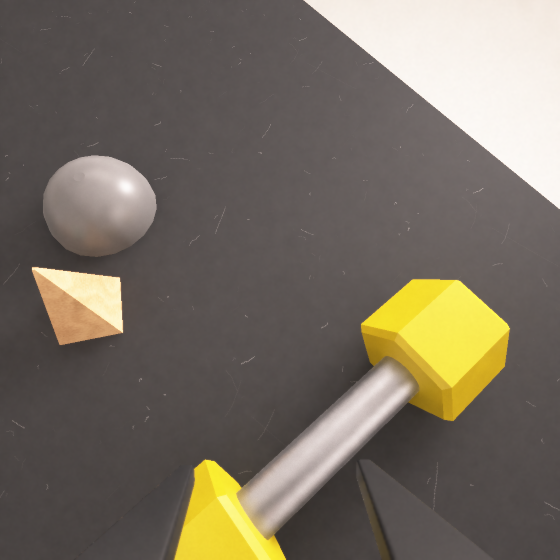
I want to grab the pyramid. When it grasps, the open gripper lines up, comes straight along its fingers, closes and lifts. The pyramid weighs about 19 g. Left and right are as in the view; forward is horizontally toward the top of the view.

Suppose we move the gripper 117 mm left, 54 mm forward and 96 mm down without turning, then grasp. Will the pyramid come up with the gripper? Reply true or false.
false
